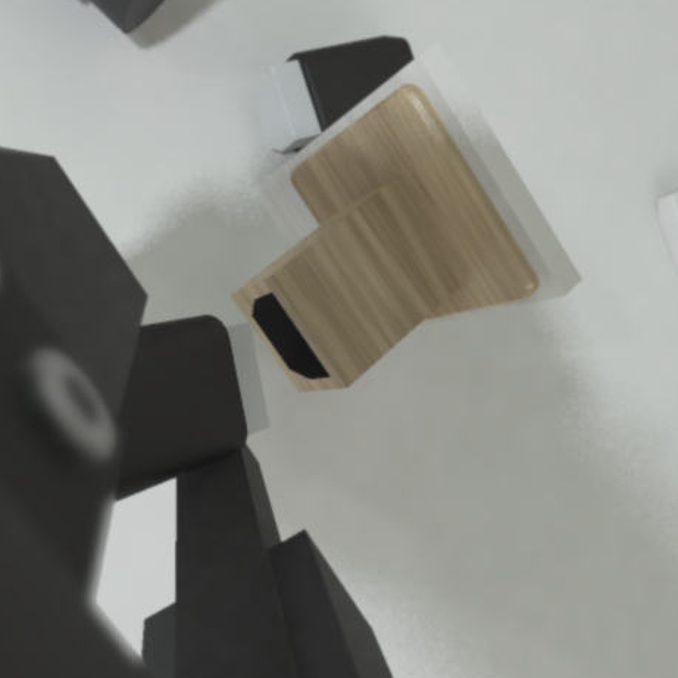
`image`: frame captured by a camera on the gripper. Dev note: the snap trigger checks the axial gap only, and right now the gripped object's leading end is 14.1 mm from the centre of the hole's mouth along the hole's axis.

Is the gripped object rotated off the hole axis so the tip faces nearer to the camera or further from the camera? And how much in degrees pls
further, 31°
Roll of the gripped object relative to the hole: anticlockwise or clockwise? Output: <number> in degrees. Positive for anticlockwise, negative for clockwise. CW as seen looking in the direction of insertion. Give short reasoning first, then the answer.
Across its tip, its midline runs from (224, 327) to (243, 428)
Matched to the hole, that would run from (218, 329) to (249, 427)
So it's rolled about 9° clockwise
So: -9
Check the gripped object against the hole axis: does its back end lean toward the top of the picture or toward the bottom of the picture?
up
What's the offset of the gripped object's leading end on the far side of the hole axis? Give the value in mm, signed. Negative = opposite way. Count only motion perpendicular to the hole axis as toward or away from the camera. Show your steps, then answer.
Tip at (233, 378), hole at (285, 339)
Gap along the axis ≈ 14.1 mm
Pushed straight in, it lands at (285, 335)
Its miss has a component of 2.0 px nearer to the camera
Scale that way ≈ 2.23 px/mm
Offset = 2.0 / 2.23 = 0.9 mm
So: -0.9
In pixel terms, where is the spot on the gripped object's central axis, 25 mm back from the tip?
(139, 404)
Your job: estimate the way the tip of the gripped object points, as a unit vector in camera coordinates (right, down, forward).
[0.69, -0.18, 0.70]
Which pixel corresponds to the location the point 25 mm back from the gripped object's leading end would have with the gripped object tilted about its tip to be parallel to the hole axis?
(134, 460)
